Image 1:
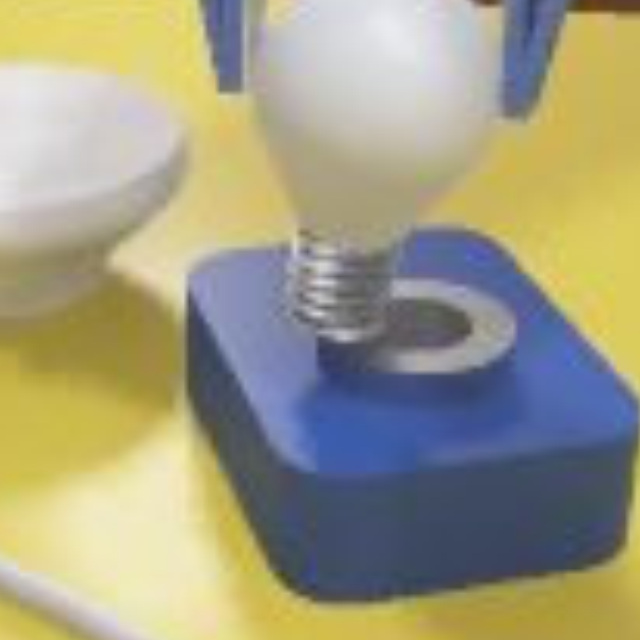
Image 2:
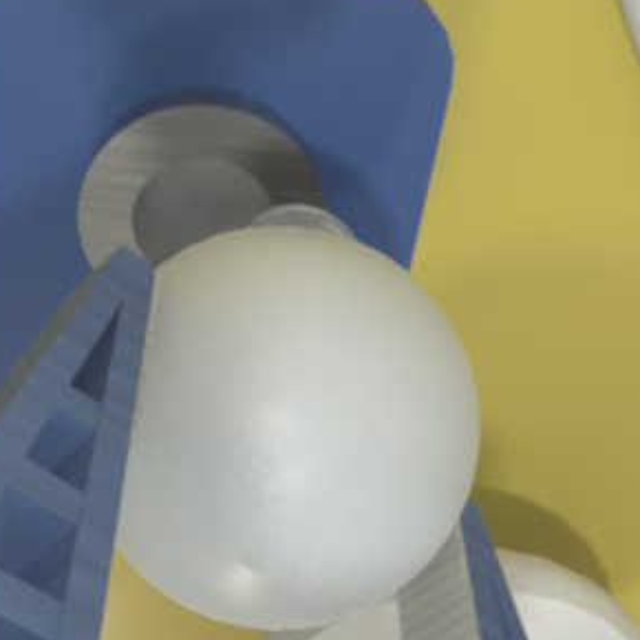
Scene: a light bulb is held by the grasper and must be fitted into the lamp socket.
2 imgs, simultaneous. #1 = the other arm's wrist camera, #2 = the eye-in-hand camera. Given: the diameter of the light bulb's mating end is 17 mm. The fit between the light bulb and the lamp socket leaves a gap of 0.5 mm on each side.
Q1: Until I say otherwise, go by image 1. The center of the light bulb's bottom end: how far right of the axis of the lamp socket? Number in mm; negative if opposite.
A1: -13
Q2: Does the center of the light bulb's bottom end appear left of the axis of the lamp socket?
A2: Yes
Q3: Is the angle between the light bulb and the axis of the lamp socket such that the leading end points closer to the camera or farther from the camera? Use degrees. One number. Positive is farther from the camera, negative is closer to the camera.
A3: 1
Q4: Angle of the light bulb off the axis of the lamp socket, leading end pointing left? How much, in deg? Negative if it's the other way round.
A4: 8
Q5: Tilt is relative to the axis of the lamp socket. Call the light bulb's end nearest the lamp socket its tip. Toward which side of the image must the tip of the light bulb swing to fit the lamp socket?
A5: Right
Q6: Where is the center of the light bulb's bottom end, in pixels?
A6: [333, 315]
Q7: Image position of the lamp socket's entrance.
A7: [416, 324]
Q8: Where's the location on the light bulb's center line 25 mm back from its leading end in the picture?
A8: [360, 175]
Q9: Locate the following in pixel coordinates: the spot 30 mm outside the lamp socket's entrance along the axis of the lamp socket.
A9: [426, 150]
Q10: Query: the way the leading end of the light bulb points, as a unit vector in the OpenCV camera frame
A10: [-0.10, 0.84, 0.54]
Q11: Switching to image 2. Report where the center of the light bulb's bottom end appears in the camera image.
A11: [298, 263]
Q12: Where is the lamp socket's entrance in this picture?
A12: [203, 223]
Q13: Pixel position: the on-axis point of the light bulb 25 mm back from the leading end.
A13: [287, 354]
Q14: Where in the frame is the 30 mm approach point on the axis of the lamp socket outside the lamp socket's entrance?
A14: [198, 351]
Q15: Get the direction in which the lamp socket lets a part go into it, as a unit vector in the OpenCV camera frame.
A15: [-0.05, -0.49, 0.87]
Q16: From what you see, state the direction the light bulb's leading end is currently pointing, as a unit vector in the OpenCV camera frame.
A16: [0.06, -0.42, 0.91]
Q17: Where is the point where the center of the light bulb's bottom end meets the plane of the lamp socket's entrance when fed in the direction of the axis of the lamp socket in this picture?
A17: [297, 258]
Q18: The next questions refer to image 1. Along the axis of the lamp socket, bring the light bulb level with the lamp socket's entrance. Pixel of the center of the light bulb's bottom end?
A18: [333, 323]
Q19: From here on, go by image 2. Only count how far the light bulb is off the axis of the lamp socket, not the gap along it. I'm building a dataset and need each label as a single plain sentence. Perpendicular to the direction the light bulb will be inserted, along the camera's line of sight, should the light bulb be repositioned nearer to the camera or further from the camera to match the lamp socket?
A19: It should be repositioned nearer to the camera.
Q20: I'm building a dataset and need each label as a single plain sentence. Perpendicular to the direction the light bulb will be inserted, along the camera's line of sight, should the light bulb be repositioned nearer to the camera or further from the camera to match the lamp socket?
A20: It should be repositioned nearer to the camera.
